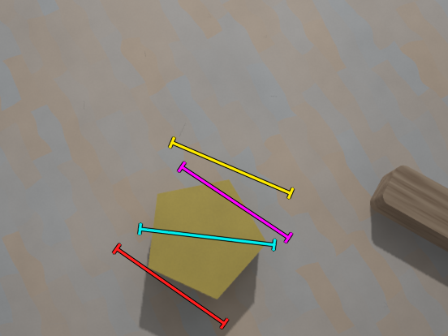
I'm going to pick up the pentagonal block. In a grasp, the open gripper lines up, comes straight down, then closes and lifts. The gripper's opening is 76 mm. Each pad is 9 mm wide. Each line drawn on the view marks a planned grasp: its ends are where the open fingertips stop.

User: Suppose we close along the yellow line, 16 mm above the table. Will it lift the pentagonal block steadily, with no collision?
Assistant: No
